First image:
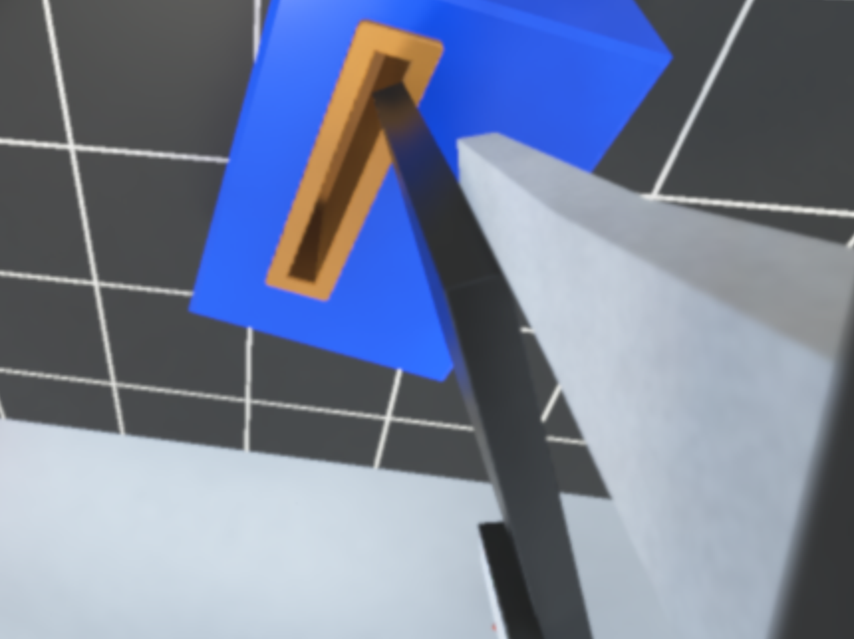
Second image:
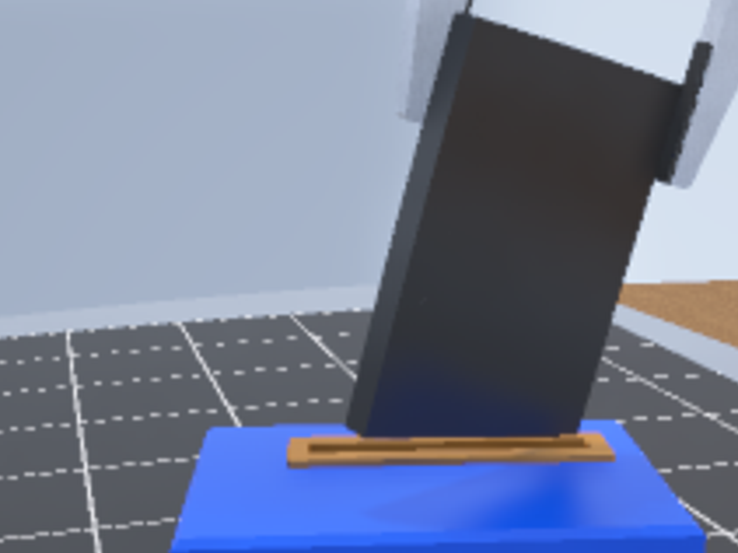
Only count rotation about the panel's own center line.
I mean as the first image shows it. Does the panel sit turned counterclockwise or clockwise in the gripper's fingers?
Counterclockwise
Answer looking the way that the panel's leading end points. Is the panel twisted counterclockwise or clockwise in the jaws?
Counterclockwise
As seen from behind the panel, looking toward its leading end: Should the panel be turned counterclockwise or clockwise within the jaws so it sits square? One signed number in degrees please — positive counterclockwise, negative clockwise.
-10
